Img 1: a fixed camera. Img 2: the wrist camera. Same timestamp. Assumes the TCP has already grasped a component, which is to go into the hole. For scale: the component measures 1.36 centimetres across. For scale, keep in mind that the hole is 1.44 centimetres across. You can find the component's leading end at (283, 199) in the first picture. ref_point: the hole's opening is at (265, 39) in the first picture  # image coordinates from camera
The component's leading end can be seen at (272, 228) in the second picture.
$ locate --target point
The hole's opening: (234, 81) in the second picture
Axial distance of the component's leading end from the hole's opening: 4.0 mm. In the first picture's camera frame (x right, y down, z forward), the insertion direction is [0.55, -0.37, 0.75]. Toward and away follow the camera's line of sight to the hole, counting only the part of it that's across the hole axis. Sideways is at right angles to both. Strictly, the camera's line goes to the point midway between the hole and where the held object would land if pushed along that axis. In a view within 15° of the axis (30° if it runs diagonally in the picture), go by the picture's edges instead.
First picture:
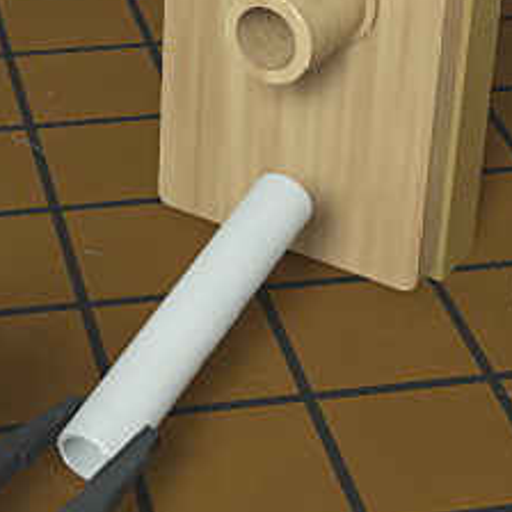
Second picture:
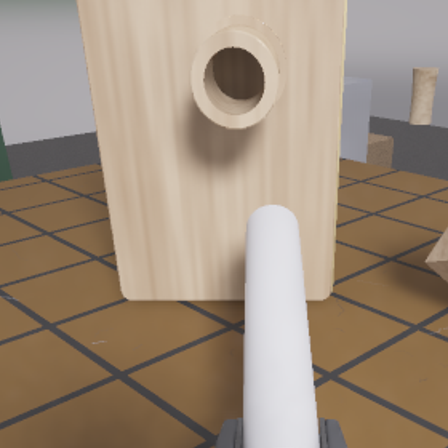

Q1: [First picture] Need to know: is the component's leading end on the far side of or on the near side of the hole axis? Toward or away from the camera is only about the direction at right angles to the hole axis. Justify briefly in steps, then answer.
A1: Tip at (283, 199), hole at (265, 39)
Gap along the axis ≈ 4.0 mm
Pushed straight in, it lands at (293, 190)
Its miss has a component of 75.3 px to the far side
Scale that way ≈ 3.68 px/mm
Offset = 75.3 / 3.68 = 20.5 mm
=> Far side

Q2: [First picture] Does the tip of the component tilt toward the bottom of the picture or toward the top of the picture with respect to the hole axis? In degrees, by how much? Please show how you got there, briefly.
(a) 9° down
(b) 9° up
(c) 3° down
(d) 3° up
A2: Tip at (283, 199)
50 mm back along its center line: (164, 357)
If it were straight, that would be at (155, 312)
The difference has a component of 42.0 px toward the bottom of the picture
At about 5.21 px/mm, that's 42.0 / 5.21 = 8.1 mm
Its rear end leans asin(8.1 / 50) = 9° that way, so its tip points toward the top of the picture
=> b

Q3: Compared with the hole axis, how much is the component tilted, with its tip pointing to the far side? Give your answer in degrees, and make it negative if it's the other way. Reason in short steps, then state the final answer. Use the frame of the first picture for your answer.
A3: If it were straight, the component would be seen about 41° from end-on
It's seen about 50° from end-on
Its rear end leans 50 - 41 = 9° to the far side, so its tip points to the near side
=> -9

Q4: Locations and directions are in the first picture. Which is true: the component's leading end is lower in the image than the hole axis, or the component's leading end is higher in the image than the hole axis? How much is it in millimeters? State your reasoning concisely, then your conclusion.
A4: Tip at (283, 199), hole at (265, 39)
Gap along the axis ≈ 4.0 mm
Pushed straight in, it lands at (293, 190)
Its miss has a component of 134.7 px toward the bottom of the picture
Scale that way ≈ 4.78 px/mm
Offset = 134.7 / 4.78 = 28.2 mm
=> 28.2 mm lower
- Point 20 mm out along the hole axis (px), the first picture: (215, 76)
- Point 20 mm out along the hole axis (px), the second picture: (228, 94)
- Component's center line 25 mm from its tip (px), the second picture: (274, 286)
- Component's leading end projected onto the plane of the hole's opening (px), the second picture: (272, 223)
